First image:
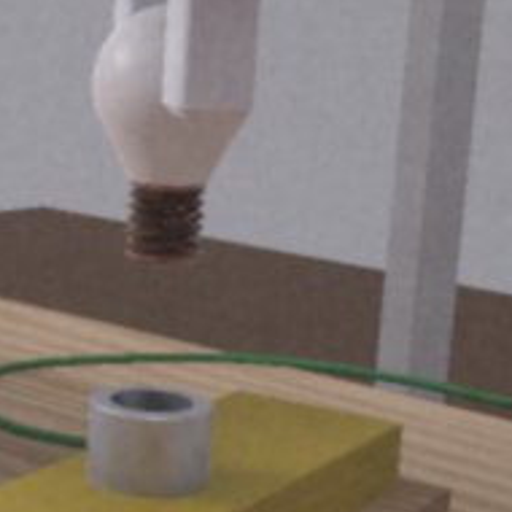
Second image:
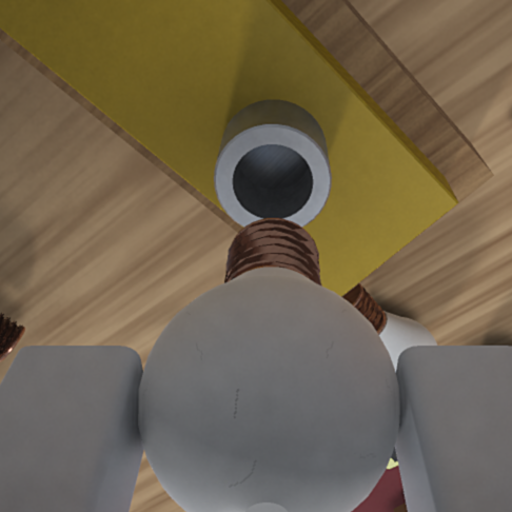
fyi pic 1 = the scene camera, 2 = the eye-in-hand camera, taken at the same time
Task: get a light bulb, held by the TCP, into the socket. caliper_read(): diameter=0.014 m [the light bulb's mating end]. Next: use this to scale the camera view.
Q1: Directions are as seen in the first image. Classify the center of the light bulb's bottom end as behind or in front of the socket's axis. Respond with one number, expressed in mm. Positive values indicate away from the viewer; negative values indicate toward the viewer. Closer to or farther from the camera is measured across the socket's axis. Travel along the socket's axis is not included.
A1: -0.4

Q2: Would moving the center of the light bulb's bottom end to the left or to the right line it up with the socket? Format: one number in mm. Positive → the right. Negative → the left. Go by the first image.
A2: -0.4

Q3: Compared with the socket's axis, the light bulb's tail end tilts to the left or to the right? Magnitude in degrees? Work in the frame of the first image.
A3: 0°
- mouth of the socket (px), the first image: (151,400)
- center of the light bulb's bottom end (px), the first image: (162,257)
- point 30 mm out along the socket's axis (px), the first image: (161,239)
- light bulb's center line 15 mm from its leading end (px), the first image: (167,174)
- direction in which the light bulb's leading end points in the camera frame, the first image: [-0.02, 0.98, 0.21]
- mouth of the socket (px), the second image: (272,183)
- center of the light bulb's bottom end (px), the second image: (273,256)
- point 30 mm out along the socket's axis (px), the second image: (269,269)
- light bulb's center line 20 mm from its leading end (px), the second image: (271,340)
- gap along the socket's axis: 26.9 mm
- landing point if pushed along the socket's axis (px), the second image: (275,182)
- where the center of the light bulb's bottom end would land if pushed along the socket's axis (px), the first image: (153,401)
